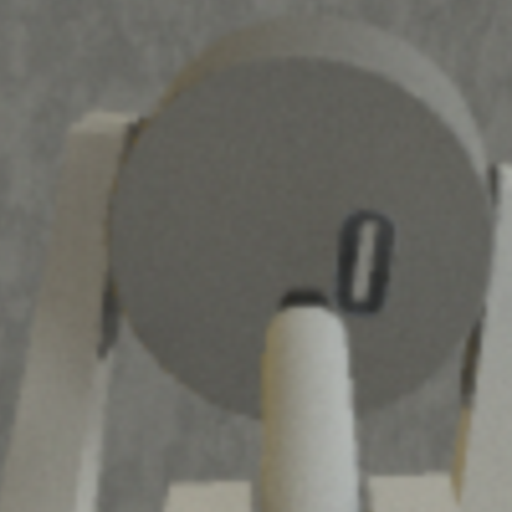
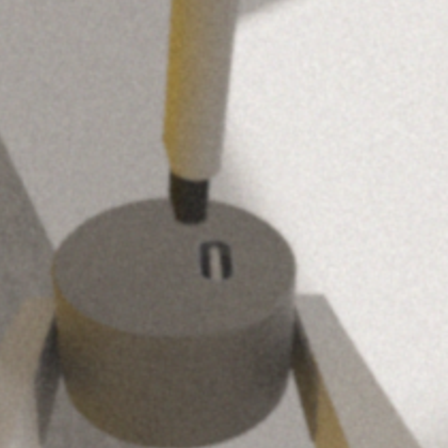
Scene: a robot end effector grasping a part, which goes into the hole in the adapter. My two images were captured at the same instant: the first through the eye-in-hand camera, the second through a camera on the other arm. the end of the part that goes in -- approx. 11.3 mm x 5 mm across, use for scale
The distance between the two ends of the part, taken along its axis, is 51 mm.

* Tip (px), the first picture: (305, 338)
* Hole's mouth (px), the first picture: (364, 263)
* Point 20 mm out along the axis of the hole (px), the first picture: (358, 327)
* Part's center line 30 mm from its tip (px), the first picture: (309, 479)
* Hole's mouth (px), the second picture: (215, 259)
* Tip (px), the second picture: (186, 205)
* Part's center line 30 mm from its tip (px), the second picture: (201, 30)
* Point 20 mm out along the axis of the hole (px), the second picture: (216, 158)
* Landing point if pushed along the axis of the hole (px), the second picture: (187, 274)
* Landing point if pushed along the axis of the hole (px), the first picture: (313, 294)
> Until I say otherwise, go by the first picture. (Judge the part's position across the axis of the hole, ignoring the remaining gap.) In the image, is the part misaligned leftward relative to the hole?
Yes
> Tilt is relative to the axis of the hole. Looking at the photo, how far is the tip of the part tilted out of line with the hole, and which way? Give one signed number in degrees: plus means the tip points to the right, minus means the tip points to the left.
-4°
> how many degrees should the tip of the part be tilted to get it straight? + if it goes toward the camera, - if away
-2°
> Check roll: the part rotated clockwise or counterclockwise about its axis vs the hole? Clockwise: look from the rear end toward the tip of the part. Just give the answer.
Counterclockwise
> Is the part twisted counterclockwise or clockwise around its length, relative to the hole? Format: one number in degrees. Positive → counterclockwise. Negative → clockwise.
+8
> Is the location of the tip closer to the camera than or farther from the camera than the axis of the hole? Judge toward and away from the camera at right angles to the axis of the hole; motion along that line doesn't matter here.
Farther
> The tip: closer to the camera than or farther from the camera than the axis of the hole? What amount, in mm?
Farther, 4.3 mm
